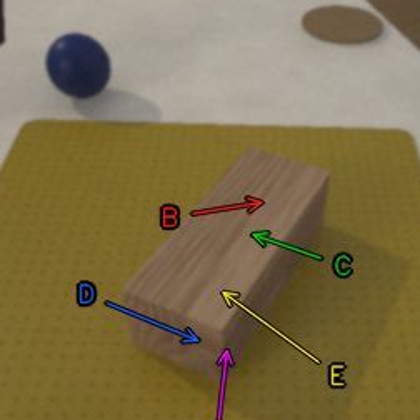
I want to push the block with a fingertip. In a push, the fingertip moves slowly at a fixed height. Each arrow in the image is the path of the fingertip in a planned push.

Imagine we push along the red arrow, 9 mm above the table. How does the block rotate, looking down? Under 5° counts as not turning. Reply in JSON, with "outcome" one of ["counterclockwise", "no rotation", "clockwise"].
{"outcome": "clockwise"}
